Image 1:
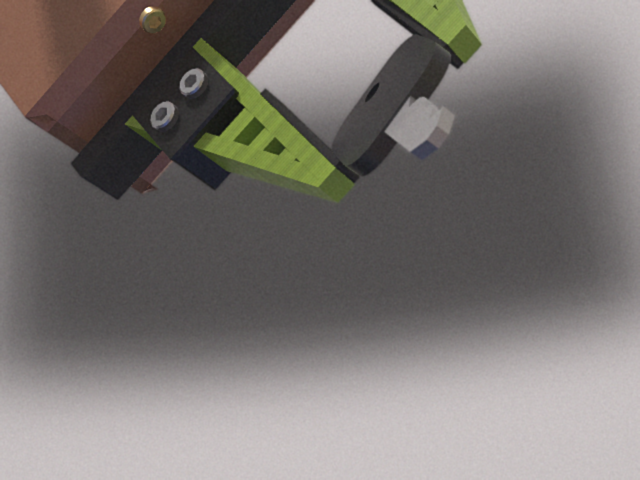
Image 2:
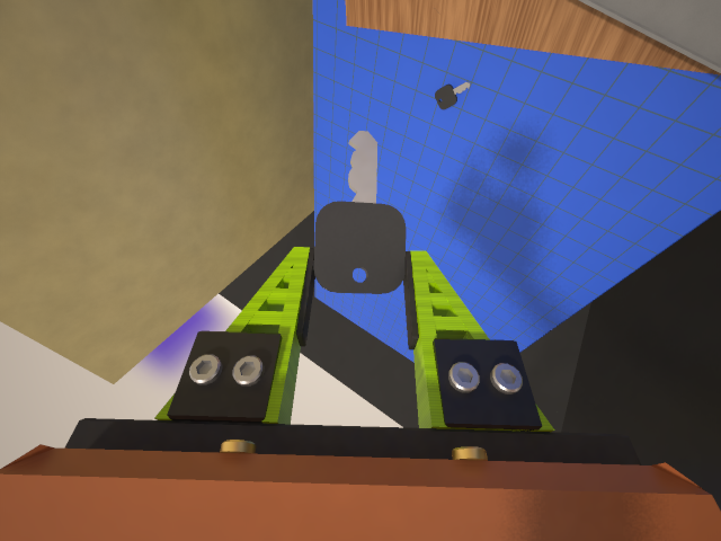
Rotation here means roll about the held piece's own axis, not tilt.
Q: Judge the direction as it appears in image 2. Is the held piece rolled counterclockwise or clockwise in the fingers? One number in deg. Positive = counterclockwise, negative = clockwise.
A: -7
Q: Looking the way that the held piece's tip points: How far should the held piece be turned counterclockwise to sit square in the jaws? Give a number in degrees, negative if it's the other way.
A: 7
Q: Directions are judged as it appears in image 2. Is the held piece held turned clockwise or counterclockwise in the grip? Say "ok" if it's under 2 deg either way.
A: clockwise
